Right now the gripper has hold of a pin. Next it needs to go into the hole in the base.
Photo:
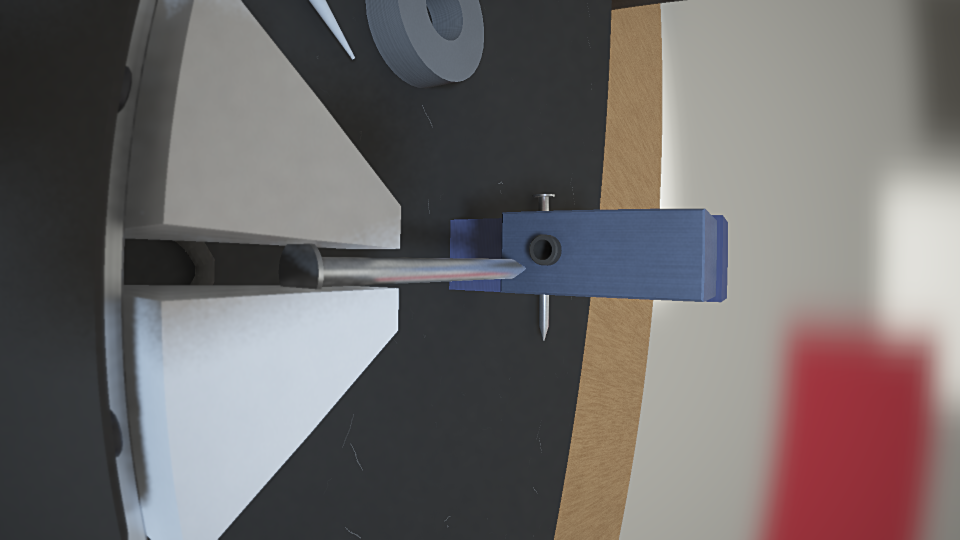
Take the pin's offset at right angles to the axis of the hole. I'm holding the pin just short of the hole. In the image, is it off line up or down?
down
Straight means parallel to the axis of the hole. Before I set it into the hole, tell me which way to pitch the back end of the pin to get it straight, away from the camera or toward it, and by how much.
Toward the camera by 3°
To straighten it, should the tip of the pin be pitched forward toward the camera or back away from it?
The tip should be pitched back away from the camera.
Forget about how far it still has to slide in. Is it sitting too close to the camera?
No
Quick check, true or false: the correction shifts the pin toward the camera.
True
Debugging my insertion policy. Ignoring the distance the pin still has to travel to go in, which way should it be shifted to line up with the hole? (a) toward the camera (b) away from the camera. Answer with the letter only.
a
